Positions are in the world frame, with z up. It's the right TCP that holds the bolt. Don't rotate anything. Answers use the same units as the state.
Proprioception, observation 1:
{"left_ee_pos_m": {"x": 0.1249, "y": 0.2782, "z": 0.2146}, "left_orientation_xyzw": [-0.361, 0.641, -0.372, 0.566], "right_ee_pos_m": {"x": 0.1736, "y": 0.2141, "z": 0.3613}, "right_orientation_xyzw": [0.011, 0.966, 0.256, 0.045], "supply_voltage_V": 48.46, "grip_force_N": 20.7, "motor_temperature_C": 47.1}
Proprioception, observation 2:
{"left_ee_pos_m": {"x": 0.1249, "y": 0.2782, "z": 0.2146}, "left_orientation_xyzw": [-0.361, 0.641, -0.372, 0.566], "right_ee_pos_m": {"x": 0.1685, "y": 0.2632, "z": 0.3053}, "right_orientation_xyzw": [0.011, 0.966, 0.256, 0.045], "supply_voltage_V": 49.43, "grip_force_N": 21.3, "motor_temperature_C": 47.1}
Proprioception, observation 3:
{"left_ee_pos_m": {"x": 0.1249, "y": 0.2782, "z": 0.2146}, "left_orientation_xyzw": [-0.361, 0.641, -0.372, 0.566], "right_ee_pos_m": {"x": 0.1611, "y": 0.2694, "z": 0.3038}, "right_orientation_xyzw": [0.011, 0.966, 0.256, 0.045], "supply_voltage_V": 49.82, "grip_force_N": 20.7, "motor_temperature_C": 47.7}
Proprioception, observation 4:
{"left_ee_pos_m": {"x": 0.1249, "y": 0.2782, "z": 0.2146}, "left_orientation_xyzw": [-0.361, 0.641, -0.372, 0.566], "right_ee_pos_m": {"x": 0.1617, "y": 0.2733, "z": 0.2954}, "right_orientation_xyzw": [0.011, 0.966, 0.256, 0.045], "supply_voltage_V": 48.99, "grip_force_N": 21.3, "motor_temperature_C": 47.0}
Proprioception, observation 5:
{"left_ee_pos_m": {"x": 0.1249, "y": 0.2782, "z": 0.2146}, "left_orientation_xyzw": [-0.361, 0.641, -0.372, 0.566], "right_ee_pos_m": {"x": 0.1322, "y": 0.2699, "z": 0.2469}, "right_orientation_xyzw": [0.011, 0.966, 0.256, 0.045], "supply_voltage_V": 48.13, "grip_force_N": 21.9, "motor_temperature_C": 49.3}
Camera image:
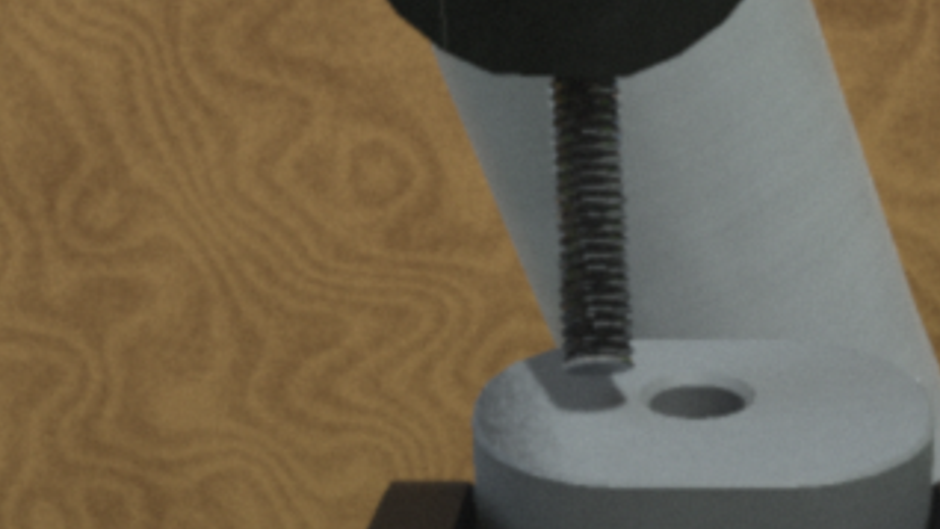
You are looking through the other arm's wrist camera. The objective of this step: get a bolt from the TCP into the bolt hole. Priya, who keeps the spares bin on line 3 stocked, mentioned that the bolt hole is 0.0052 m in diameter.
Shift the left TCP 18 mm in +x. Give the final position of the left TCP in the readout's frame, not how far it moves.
{"x": 0.1429, "y": 0.2782, "z": 0.2146}

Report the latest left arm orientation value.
[-0.361, 0.641, -0.372, 0.566]
